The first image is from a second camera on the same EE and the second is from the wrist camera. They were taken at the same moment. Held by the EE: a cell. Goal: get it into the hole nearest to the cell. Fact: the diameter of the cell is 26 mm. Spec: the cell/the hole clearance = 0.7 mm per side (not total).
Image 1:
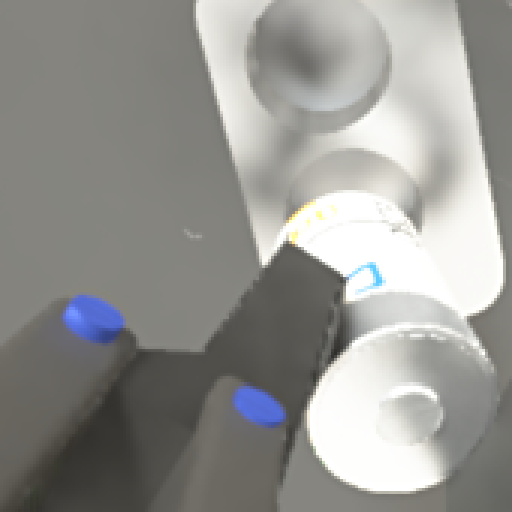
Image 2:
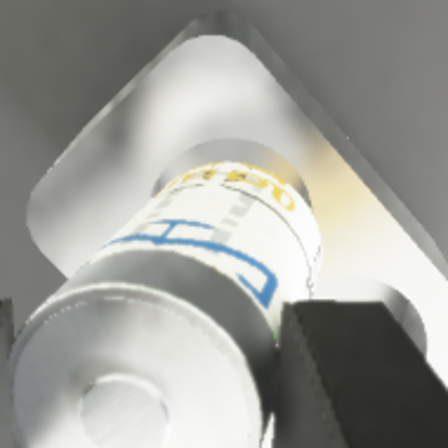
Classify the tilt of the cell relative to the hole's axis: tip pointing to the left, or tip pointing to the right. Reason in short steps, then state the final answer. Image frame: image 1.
Tip at [347, 261]
50 mm back along its center line: [406, 413]
If it were straight, that would be at [348, 388]
The difference has a component of 58.1 px to the right
At about 7.6 px/mm, that's 58.1 / 7.6 = 7.6 mm
Its tail end leans asin(7.6 / 50) = 9° that way, so its tip points to the left
Answer: left
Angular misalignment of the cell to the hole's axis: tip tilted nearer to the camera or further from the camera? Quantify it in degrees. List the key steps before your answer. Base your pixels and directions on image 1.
Tip at [347, 261]
50 mm back along its center line: [406, 413]
If it were straight, that would be at [348, 388]
The difference has a component of 29.3 px further from the camera
At about 6.81 px/mm, that's 29.3 / 6.81 = 4.3 mm
Its tail end leans asin(4.3 / 50) = 5° that way, so its tip points nearer to the camera
Answer: nearer, 5°
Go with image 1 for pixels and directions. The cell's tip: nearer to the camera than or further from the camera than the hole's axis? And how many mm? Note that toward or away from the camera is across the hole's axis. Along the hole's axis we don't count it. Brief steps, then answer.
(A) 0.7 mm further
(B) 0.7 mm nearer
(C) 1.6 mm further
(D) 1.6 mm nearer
Image 1: tip at [347, 261], hole at [354, 215]
Image 2: tip at [229, 253], hole at [228, 221]
Let g be the gap along the axis, d the offset away from image 1's camera, and s the offset to the right in image 1
s ≈ -1.5 mm
In image 1 it looks 8.1 mm out along the axis: 0.29 g + 0.96 d + 0.01 s = 8.1
In image 2 it looks 4.3 mm out along the axis: 0.28 g - 0.8 d + 0.53 s = 4.3
Solving: g = 22.7 mm, d = 1.6 mm
Answer: C
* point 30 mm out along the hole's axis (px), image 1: [356, 266]
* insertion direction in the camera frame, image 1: [-0.07, -0.34, 0.94]
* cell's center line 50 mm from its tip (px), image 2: [127, 414]
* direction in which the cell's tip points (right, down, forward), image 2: [0.28, -0.42, 0.86]
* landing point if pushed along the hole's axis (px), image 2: [232, 209]
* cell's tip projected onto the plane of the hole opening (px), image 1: [346, 223]
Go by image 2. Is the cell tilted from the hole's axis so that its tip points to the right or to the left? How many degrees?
right, 10°
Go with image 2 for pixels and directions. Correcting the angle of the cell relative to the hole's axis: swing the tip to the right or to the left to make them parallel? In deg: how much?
left, 10°
